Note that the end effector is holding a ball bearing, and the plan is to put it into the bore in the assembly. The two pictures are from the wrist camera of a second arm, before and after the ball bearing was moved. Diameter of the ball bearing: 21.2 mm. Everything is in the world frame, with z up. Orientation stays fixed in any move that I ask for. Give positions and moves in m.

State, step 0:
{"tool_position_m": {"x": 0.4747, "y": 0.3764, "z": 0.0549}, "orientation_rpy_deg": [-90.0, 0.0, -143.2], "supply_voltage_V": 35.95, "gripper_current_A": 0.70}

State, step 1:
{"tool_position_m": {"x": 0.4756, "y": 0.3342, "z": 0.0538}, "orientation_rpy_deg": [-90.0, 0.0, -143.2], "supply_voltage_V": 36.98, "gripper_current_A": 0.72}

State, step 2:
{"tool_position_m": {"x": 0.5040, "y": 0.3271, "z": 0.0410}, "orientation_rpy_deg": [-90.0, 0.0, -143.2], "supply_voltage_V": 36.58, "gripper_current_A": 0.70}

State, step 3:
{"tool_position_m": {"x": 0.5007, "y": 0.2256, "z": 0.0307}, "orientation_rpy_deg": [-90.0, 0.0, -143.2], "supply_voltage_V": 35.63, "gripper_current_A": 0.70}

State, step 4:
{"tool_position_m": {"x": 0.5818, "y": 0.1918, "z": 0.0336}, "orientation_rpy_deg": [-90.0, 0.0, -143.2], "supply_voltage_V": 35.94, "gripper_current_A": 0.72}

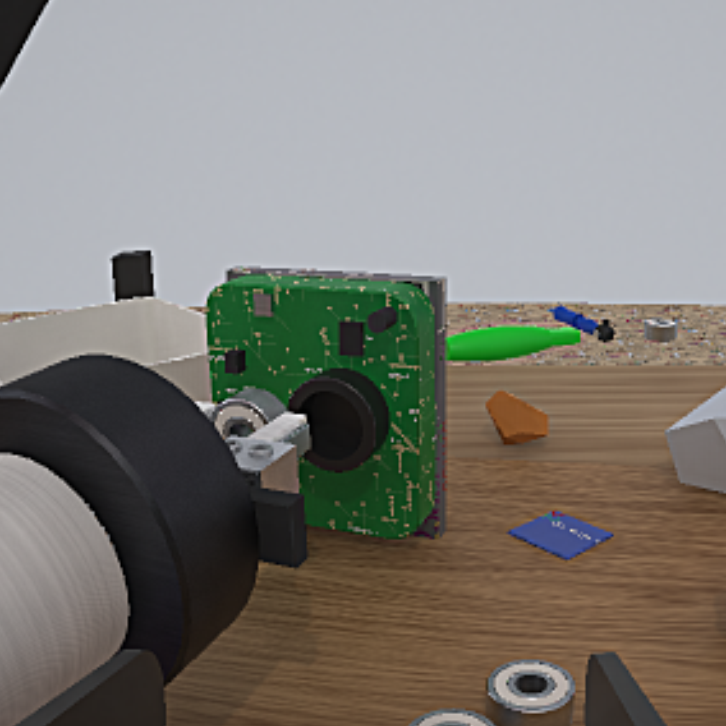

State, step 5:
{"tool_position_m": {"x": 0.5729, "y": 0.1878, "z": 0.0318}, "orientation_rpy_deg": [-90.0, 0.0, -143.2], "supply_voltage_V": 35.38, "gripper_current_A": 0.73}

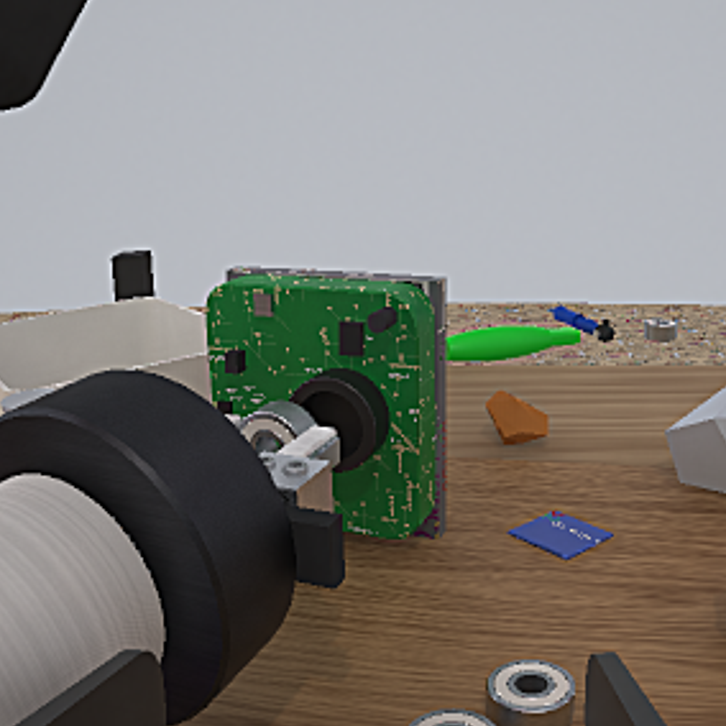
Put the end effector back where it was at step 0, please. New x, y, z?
{"x": 0.4747, "y": 0.3764, "z": 0.0549}
